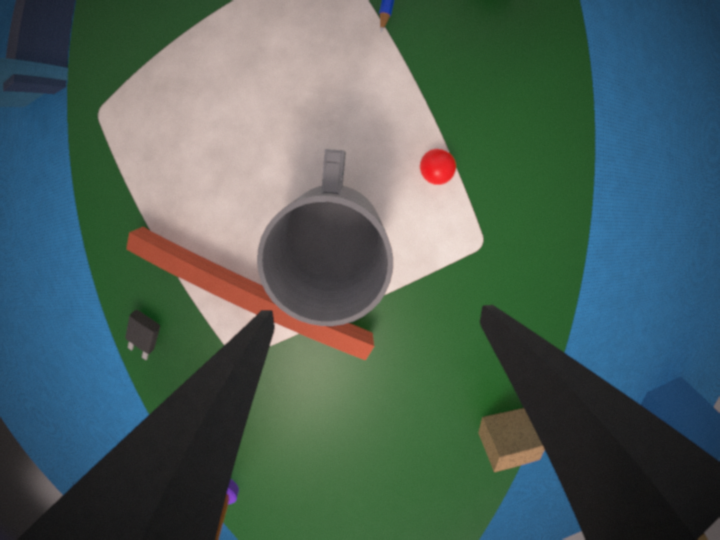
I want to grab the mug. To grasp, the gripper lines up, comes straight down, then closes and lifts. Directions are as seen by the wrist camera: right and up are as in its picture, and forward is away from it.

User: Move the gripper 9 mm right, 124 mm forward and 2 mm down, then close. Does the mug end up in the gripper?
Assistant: No.

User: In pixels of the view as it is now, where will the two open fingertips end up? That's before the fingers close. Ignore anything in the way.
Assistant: [327, 297] and [434, 295]

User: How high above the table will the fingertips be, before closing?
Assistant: 41 mm
